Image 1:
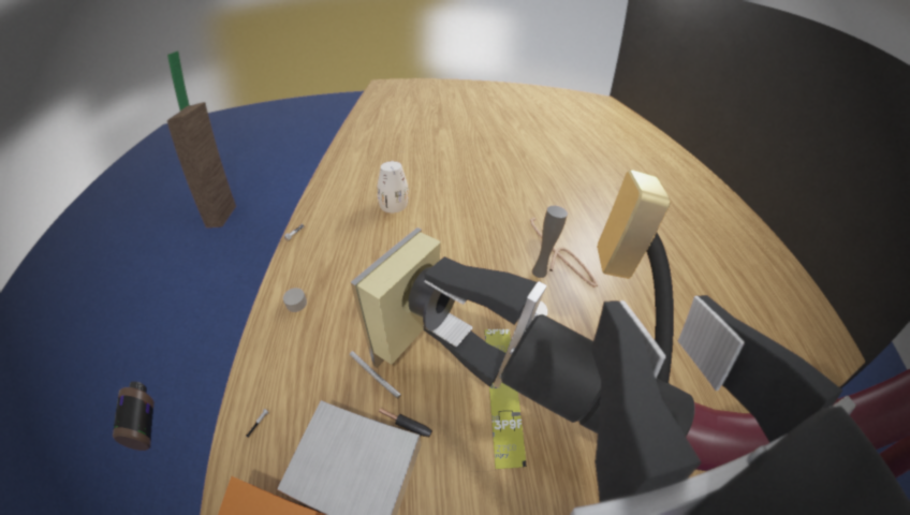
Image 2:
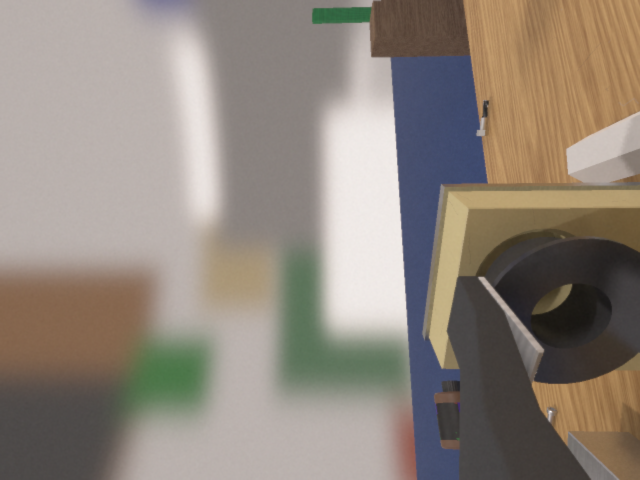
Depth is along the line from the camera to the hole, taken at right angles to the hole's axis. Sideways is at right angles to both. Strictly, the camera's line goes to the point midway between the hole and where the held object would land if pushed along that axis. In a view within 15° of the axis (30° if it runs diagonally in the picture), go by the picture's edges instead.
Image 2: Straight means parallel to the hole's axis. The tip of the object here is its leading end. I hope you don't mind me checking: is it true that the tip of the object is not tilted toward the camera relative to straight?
Yes

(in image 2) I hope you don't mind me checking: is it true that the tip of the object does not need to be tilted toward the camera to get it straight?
No

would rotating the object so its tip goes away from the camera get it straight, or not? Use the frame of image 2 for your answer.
no
